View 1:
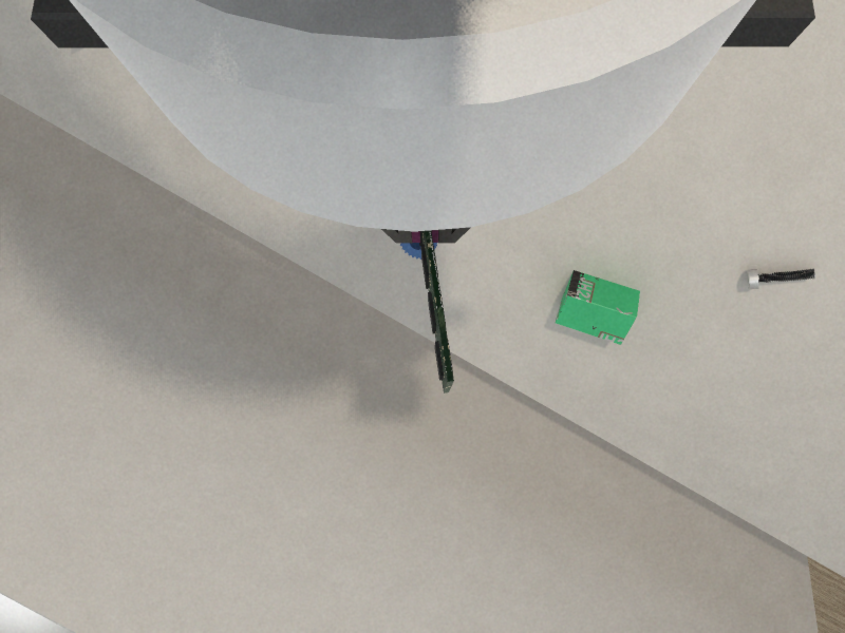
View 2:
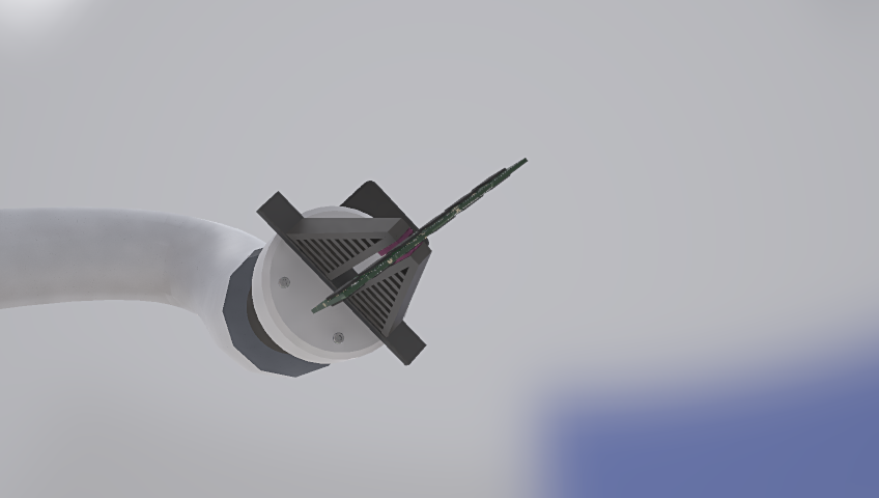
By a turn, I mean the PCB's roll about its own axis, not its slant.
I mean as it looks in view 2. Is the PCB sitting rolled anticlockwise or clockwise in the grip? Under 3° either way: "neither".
Clockwise
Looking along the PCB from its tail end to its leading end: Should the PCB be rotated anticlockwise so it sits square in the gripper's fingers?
No
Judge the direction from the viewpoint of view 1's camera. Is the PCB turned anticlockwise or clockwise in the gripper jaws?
Anticlockwise
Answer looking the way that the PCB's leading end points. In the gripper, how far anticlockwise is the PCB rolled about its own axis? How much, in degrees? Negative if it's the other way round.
9
